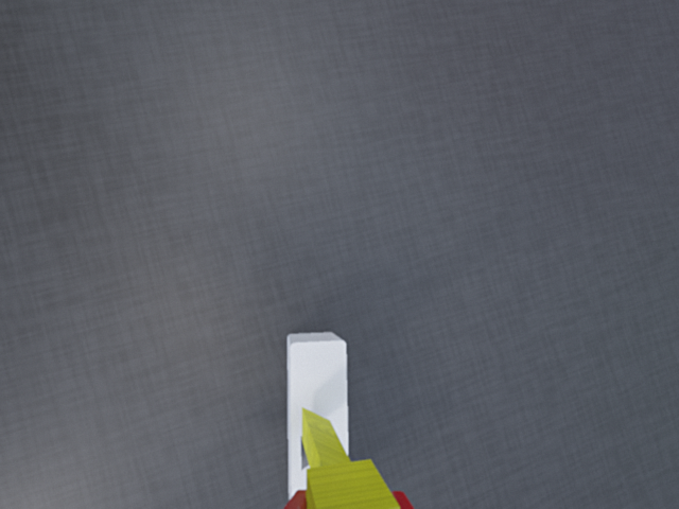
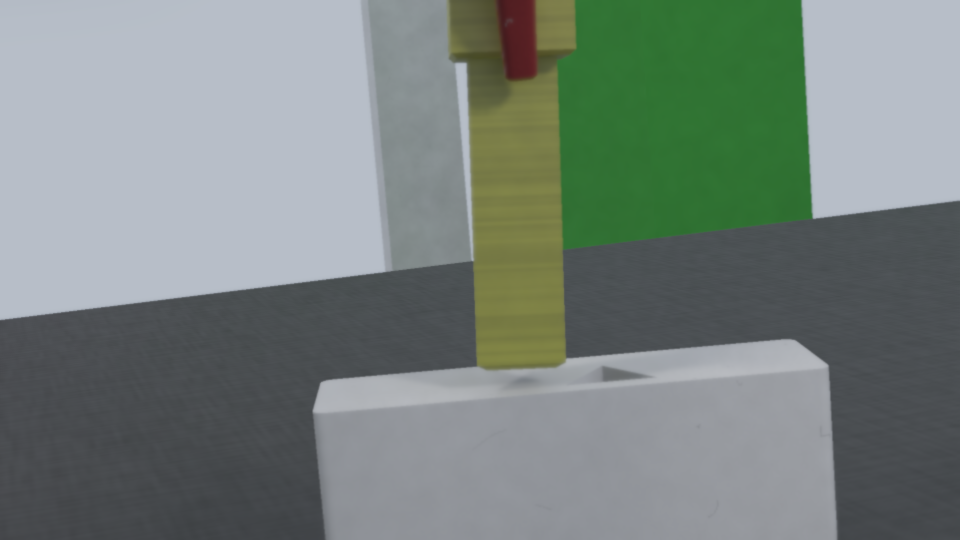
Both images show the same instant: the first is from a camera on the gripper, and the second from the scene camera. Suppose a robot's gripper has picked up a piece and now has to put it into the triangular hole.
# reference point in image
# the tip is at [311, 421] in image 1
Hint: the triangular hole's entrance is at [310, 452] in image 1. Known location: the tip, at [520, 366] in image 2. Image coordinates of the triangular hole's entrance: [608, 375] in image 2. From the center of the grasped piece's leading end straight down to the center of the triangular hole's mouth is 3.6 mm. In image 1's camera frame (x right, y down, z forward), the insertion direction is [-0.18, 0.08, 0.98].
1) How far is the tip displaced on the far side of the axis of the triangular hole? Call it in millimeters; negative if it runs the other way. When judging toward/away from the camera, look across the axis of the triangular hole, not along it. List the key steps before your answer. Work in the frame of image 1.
Image 1: tip at [311, 421], triangular hole at [310, 452]
Image 2: tip at [520, 366], triangular hole at [608, 375]
Let g be the gap along the axis, d the offset away from image 1's camera, and s the offset to the right in image 1
s ≈ 4.3 mm
In image 1 it looks -14.1 mm out along the axis: 0.44 g + 0.9 d - 0.02 s = -14.1
In image 2 it looks 3.1 mm out along the axis: 0.98 g + 0.07 d + 0.2 s = 3.1
Solving: g = 3.5 mm, d = -17.3 mm
Answer: -17.3
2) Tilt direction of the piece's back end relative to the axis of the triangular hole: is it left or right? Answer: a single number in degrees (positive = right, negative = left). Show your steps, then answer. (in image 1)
Tip at [311, 421]
50 mm back along its center line: [331, 476]
If it were straight, that would be at [325, 470]
The difference has a component of 4.7 px right
At about 2.57 px/mm, that's 4.7 / 2.57 = 1.8 mm
Its back end leans asin(1.8 / 50) = 2° that way, so its tip points left
Answer: +2
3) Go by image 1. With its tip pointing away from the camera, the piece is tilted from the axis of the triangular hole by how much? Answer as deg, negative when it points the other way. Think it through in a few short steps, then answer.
Tip at [311, 421]
50 mm back along its center line: [331, 476]
If it were straight, that would be at [325, 470]
The difference has a component of 7.6 px farther from the camera
At about 2.56 px/mm, that's 7.6 / 2.56 = 3.0 mm
Its back end leans asin(3.0 / 50) = 3° that way, so its tip points closer to the camera
Answer: -3
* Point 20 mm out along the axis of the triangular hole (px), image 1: [315, 471]
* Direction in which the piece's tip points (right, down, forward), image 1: [-0.23, 0.03, 0.97]
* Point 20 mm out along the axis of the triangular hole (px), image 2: [601, 279]
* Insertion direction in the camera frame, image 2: [0.08, 0.99, 0.15]
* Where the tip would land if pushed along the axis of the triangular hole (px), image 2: [521, 383]
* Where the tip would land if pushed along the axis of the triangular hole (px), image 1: [310, 418]
